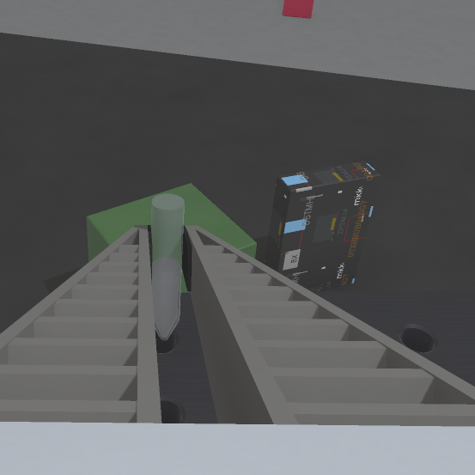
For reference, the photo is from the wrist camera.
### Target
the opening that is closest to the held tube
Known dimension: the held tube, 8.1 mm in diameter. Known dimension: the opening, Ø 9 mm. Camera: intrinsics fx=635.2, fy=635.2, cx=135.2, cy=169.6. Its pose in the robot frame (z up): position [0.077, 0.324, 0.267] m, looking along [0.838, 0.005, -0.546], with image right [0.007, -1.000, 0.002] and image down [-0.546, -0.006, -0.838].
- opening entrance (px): (160, 338)
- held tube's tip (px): (164, 338)
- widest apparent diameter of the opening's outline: 32 px
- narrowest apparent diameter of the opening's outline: 24 px
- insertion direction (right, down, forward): [0.00, 0.84, 0.55]
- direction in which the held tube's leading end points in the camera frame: [0.00, 0.89, 0.45]
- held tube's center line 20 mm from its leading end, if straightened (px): (166, 284)
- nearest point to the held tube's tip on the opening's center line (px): (160, 334)
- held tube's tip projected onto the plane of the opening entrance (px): (163, 342)
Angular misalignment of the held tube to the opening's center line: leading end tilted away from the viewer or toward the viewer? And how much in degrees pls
6 degrees toward
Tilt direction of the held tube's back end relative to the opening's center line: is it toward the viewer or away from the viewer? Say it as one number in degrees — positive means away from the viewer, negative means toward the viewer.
6
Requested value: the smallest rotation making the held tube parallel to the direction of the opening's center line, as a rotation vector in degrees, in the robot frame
[0, -6, 0]
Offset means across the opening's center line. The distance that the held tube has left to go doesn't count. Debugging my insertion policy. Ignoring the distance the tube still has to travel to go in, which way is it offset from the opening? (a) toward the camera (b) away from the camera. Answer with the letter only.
a
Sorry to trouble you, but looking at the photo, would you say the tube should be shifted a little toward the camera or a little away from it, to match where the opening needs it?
away
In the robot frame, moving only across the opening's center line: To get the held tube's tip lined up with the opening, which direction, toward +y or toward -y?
+y
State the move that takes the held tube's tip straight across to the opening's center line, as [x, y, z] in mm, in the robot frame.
[1.4, 1.0, 0.0]
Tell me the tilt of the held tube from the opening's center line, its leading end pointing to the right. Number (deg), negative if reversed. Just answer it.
0
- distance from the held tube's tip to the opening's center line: 1.7 mm
